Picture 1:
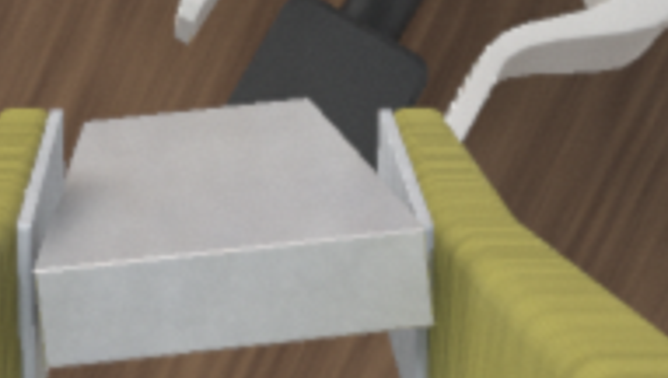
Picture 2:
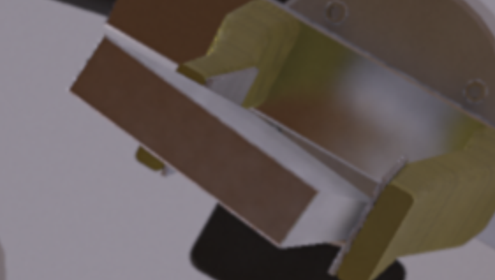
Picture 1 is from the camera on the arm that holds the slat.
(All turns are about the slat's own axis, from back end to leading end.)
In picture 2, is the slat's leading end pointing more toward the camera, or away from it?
Toward
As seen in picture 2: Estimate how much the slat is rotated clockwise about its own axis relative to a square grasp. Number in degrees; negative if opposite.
6
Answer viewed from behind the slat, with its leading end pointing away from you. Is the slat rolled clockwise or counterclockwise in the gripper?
Counterclockwise
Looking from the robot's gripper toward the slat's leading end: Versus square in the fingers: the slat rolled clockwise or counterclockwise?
Counterclockwise
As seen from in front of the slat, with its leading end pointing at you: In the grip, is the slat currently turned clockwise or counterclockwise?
Clockwise
